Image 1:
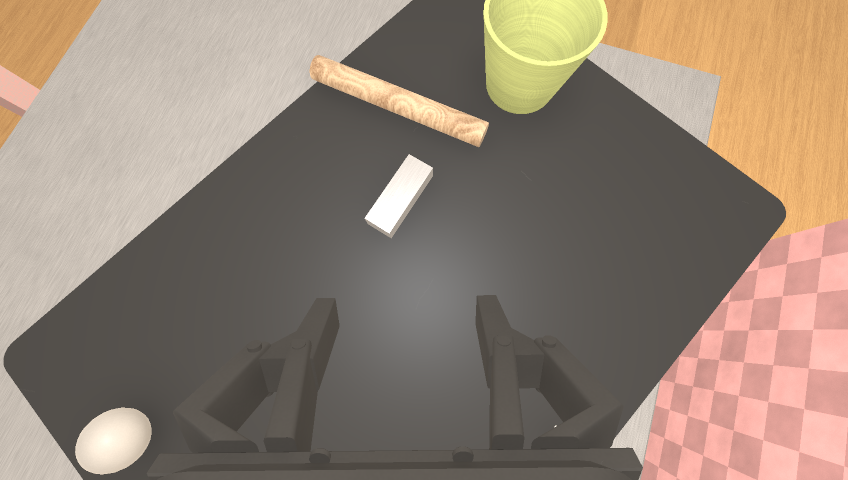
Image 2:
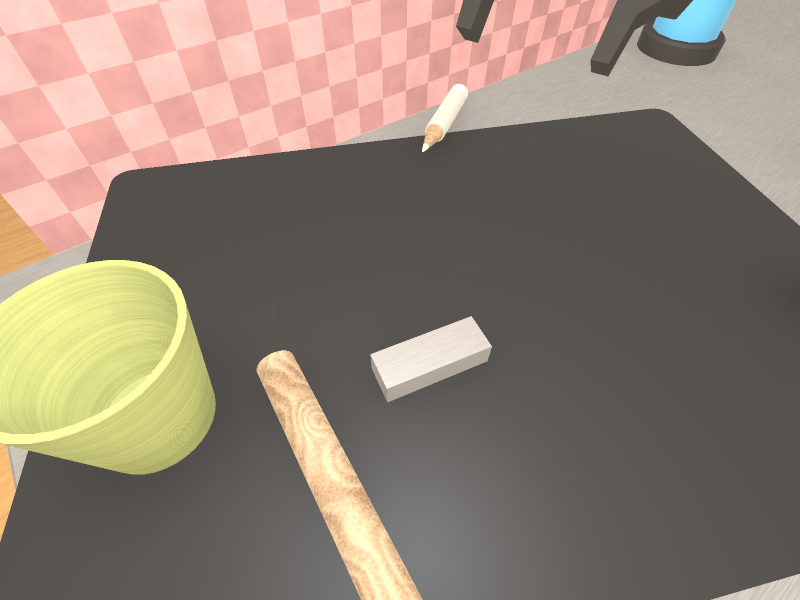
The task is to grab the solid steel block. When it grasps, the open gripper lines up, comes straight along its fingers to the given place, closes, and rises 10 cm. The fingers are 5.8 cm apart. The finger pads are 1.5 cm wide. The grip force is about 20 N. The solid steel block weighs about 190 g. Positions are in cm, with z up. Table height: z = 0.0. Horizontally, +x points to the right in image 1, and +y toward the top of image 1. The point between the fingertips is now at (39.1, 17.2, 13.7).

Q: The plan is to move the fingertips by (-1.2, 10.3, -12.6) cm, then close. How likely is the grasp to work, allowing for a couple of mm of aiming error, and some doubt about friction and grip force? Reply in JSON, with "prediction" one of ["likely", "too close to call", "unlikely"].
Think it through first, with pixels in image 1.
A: Open fingertips: (367, 191) and (438, 190)
Their height above the table: 1.1 cm
Way in: clear.
The fingers overlap it by 1.3 cm from their tips.
Width at the pads: 3.6 cm
Once gripped, the pads press on it head-on.
Weight: about 190 g
Center of mass: (400, 196)
The pads can hold that.
Answer: {"prediction": "likely"}
